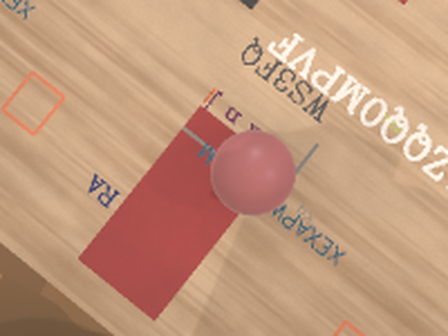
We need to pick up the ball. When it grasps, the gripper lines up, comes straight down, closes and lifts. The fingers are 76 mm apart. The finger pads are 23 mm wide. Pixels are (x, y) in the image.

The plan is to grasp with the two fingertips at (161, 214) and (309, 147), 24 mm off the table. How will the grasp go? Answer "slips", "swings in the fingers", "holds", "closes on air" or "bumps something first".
holds
